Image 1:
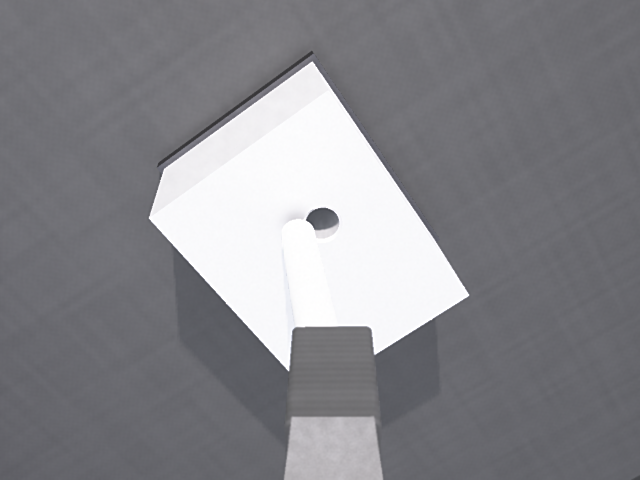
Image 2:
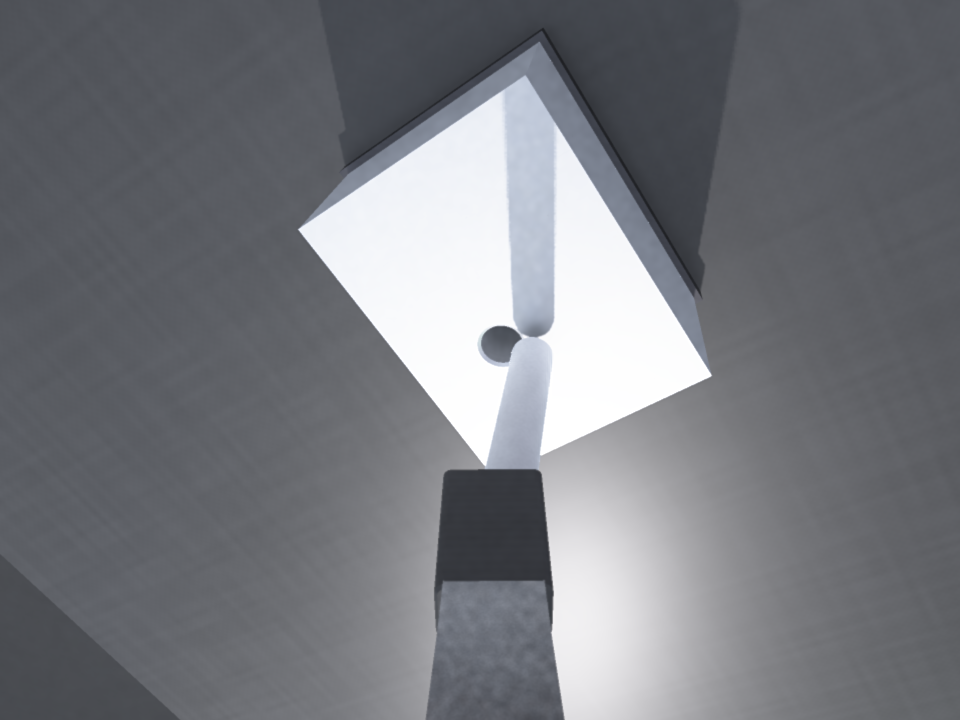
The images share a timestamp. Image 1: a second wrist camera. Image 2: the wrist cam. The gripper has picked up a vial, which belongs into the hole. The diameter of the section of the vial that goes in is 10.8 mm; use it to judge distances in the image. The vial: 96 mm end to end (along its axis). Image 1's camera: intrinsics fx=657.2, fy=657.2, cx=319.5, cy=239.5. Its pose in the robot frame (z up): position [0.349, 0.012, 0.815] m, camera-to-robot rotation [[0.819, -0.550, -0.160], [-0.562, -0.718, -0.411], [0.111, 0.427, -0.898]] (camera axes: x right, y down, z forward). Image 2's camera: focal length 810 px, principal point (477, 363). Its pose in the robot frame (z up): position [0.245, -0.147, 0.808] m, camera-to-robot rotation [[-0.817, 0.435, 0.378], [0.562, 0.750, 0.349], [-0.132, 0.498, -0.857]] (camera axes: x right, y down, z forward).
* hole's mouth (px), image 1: (322, 224)
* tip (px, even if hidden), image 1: (297, 233)
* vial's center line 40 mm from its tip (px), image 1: (311, 301)
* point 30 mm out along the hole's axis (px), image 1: (334, 267)
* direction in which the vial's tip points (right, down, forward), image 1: [-0.12, -0.46, 0.88]
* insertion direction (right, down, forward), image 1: [-0.11, -0.43, 0.90]
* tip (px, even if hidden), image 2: (532, 354)
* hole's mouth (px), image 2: (501, 345)
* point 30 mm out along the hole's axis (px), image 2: (487, 407)
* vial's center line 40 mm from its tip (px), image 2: (517, 438)
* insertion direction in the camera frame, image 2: [0.13, -0.50, 0.86]
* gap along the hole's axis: 0.5 cm
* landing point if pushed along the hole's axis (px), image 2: (534, 345)
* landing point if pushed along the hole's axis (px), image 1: (296, 227)
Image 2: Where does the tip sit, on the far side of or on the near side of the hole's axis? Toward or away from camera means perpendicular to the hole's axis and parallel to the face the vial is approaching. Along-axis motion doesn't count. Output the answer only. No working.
near side
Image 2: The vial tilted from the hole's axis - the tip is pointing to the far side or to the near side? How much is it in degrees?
far side, 2°
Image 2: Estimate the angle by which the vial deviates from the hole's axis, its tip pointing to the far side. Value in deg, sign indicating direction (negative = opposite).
2
